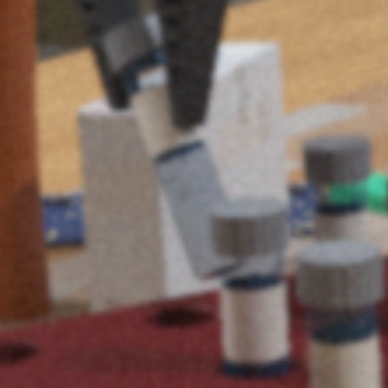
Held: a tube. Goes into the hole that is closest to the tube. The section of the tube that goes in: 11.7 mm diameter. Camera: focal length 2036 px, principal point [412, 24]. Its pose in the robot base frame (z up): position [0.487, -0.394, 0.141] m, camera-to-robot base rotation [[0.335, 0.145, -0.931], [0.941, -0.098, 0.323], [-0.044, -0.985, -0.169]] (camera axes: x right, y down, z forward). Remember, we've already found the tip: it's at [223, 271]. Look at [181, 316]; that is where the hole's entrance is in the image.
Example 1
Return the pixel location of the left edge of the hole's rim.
[146, 319]

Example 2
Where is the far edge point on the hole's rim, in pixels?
[180, 306]

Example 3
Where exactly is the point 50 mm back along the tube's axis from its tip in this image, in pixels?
[143, 52]

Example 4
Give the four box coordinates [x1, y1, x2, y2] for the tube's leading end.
[199, 262, 247, 281]

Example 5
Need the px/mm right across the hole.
4.9

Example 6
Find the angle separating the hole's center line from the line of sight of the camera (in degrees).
73°

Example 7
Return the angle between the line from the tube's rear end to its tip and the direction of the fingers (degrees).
30°

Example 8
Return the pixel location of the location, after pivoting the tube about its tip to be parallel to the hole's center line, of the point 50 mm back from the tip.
[208, 34]

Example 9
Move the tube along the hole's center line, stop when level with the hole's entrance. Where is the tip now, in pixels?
[225, 305]

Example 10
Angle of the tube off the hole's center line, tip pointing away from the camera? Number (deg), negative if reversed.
-26

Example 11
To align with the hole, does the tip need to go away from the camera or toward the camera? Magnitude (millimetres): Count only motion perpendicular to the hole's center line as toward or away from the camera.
Unclear from this view: probably between 14.0 mm toward and 3.0 mm toward. I'd look again from closer, or from another side.

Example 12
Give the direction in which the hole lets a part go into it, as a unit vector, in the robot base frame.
[0.00, 0.00, -1.00]

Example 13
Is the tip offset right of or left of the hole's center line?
right

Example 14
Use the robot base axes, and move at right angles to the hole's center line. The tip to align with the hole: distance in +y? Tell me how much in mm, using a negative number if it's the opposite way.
-10.1

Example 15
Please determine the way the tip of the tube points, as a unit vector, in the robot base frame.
[0.47, 0.17, -0.87]

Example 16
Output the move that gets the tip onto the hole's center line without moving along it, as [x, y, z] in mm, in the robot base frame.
[3.1, -10.1, 0.0]

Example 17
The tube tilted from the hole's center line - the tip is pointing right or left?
right

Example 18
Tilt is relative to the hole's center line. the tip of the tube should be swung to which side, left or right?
left

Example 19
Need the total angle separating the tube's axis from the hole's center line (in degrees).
30°
